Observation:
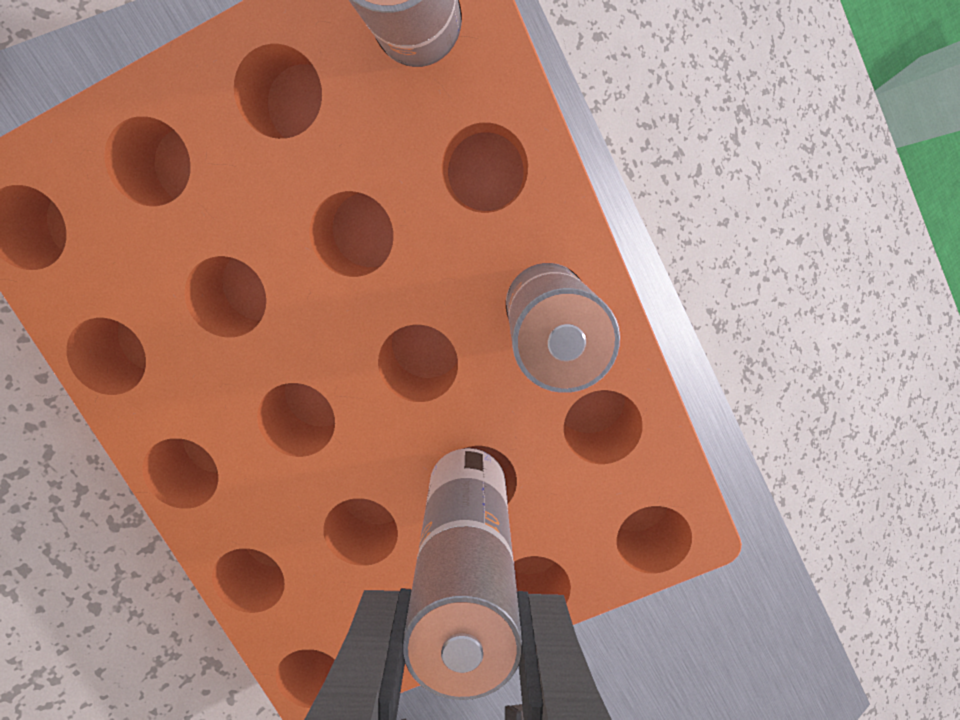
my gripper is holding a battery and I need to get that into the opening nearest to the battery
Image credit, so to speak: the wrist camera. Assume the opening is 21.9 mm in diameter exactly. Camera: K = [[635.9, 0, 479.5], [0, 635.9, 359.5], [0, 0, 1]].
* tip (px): (467, 483)
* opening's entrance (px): (478, 481)
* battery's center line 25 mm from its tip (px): (466, 526)
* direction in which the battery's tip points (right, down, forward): [-0.01, -0.23, 0.97]
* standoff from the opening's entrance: 1.8 mm
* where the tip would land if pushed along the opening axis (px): (467, 480)
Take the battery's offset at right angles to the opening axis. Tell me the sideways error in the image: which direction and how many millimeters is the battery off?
Left, 3.1 mm
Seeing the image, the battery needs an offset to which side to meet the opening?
The right
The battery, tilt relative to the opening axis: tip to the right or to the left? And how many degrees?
1° left
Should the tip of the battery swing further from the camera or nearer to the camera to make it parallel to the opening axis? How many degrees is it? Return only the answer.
1° nearer
